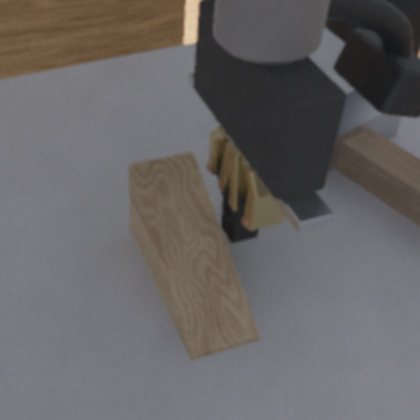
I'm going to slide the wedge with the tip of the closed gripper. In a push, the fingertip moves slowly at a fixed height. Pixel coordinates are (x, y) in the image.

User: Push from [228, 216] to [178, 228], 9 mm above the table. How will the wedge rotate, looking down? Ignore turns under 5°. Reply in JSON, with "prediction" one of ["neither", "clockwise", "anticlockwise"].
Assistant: {"prediction": "anticlockwise"}
